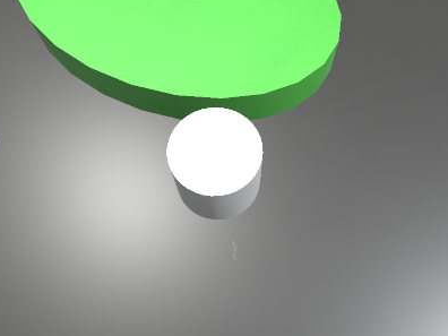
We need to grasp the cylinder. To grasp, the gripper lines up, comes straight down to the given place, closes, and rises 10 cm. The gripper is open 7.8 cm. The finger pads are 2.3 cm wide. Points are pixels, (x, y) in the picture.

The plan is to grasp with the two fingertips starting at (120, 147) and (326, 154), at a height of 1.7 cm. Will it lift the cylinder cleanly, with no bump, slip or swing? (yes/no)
yes
